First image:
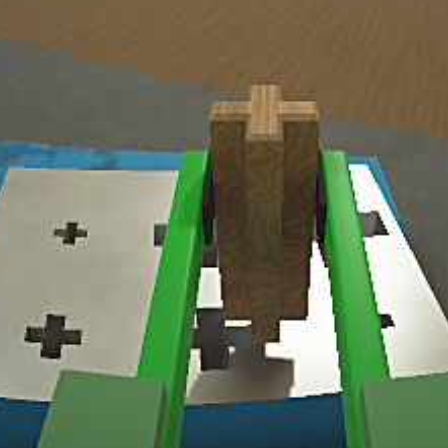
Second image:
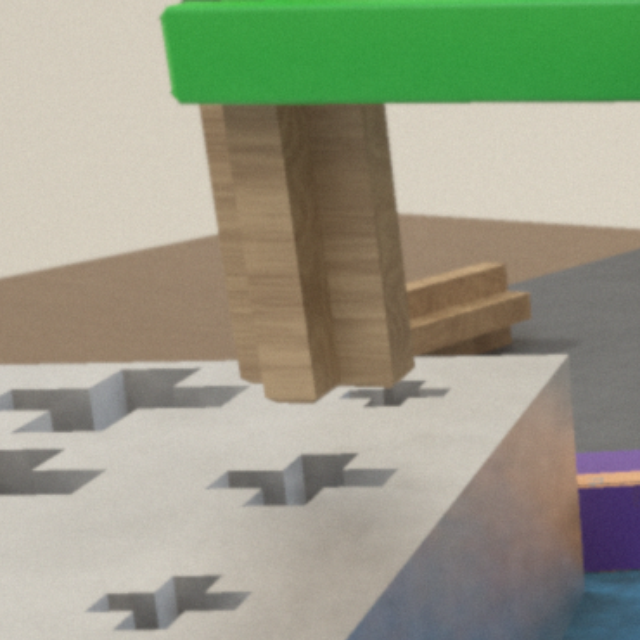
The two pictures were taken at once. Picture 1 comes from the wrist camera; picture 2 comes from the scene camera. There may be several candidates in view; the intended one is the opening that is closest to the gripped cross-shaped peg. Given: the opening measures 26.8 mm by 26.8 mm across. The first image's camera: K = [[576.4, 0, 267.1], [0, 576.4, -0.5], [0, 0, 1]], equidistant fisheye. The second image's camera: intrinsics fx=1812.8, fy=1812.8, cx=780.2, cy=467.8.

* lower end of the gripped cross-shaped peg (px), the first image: (265, 314)
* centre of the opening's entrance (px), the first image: (212, 337)
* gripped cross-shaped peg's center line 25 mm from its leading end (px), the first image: (265, 260)
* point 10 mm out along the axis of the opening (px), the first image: (212, 318)
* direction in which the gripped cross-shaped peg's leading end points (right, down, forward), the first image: [0.00, 0.94, 0.33]
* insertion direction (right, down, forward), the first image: [-0.07, 0.94, 0.32]
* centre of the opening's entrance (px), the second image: (303, 478)
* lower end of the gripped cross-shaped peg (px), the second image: (329, 380)
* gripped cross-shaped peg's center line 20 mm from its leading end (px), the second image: (312, 255)
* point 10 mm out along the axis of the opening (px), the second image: (295, 414)
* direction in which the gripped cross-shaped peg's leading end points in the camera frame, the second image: [0.04, 0.94, 0.35]
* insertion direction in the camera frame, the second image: [0.03, 0.96, 0.29]
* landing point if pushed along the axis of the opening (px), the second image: (336, 448)
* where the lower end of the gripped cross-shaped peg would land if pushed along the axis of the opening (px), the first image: (263, 334)
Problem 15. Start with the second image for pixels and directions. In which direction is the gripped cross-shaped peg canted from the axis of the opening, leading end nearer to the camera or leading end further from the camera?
further
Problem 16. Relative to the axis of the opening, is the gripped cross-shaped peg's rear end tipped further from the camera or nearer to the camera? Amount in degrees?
4 degrees nearer
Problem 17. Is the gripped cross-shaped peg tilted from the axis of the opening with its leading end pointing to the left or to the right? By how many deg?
1 degree right
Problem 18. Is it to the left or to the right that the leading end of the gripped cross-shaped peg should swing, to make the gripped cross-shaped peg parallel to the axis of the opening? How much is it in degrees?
1 degree left
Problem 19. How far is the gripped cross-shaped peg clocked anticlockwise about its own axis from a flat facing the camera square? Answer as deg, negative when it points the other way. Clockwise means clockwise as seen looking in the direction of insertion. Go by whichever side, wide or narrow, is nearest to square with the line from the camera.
-28
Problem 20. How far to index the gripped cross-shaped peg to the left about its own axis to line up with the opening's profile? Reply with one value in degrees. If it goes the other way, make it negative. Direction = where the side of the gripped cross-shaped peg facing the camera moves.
-9
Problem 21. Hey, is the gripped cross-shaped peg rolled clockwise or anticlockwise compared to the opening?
clockwise
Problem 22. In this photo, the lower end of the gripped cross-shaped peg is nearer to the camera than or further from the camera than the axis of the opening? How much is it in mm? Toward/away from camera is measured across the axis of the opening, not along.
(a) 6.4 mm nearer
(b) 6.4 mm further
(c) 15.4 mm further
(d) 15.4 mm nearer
c
